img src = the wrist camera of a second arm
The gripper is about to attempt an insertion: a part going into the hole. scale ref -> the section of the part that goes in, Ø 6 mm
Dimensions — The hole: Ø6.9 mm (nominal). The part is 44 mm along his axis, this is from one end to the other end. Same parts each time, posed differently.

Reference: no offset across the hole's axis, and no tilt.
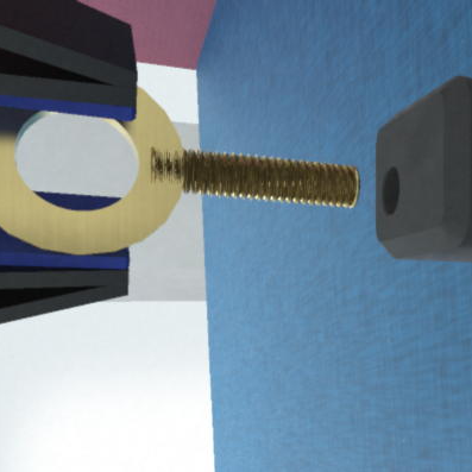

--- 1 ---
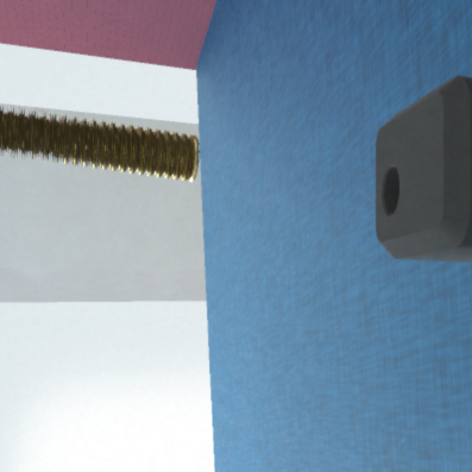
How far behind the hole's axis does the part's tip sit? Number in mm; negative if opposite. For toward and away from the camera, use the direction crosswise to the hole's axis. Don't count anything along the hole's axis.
-0.3
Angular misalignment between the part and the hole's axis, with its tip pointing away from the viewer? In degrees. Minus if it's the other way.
4
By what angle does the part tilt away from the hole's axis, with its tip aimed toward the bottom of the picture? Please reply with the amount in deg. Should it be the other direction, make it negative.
3

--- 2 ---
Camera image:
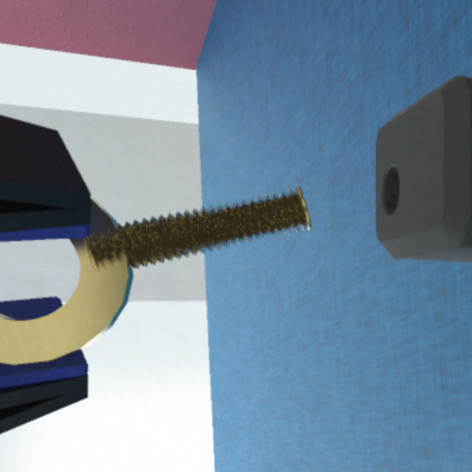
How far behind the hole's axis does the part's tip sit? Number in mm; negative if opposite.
-3.9
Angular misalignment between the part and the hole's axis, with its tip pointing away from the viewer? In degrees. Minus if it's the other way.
-10
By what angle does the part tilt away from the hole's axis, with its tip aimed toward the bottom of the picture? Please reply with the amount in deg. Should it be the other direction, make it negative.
-17

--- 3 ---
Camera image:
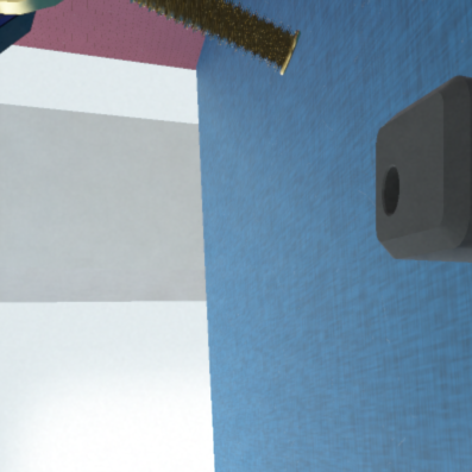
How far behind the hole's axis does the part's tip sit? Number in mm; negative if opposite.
-5.7
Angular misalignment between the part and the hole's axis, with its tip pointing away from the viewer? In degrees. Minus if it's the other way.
-9
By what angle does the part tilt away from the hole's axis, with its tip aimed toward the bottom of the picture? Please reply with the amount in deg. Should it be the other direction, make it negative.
18

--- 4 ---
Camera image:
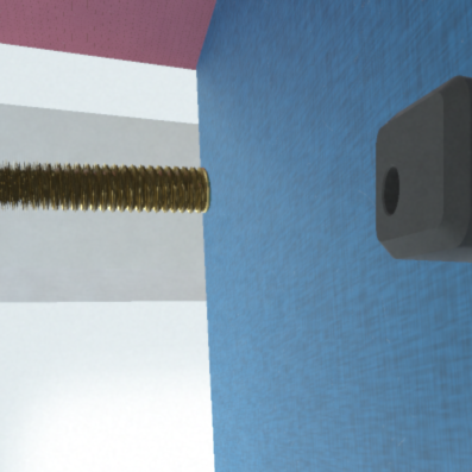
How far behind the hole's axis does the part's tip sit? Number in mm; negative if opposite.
1.3
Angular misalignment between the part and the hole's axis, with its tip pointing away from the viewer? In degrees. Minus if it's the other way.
6
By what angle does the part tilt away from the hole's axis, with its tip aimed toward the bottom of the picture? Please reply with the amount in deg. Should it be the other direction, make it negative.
-4

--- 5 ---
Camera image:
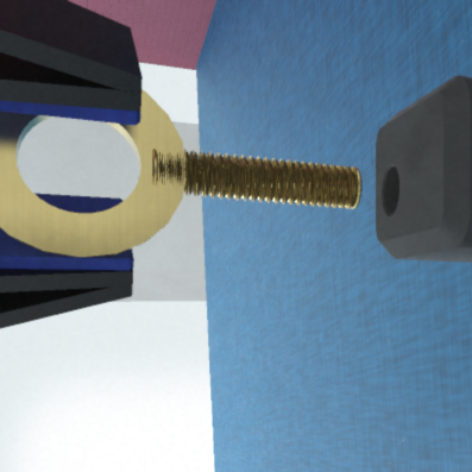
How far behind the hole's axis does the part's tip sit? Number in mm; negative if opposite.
-0.3
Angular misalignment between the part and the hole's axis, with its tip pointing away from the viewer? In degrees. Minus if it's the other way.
0
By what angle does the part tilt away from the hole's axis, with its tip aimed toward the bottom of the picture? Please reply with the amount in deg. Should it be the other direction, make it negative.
0

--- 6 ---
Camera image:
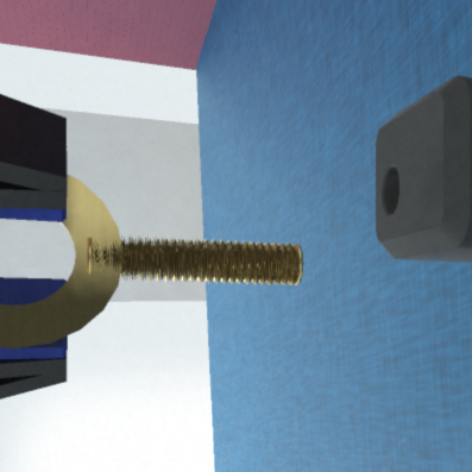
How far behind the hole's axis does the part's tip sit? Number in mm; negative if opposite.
3.4
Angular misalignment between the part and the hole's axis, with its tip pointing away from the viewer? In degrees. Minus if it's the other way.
0
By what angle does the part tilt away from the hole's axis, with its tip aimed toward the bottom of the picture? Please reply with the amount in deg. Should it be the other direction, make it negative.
0

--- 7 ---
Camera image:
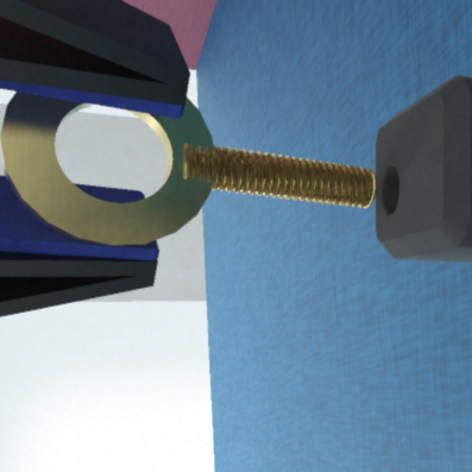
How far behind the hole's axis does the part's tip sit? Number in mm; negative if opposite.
4.0
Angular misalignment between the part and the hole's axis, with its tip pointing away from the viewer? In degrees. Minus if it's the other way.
6
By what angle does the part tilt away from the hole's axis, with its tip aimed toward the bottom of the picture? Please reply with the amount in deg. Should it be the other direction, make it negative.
2
